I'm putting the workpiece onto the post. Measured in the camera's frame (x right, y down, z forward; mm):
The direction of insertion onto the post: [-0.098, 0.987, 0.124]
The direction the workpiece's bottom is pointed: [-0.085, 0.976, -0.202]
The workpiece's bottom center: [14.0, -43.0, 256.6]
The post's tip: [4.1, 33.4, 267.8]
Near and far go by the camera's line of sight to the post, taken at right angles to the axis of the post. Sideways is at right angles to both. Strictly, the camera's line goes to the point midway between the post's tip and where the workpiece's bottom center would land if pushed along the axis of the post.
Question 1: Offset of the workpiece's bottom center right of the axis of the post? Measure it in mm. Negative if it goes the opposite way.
2.4
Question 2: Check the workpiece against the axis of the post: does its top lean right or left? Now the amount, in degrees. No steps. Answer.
left, 1.3 degrees
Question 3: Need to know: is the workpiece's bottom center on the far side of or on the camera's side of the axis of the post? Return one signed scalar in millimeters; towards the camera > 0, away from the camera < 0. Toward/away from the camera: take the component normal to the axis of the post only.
1.6
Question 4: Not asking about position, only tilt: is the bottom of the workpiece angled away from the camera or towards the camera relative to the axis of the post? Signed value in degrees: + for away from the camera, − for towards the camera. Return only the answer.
-18.8
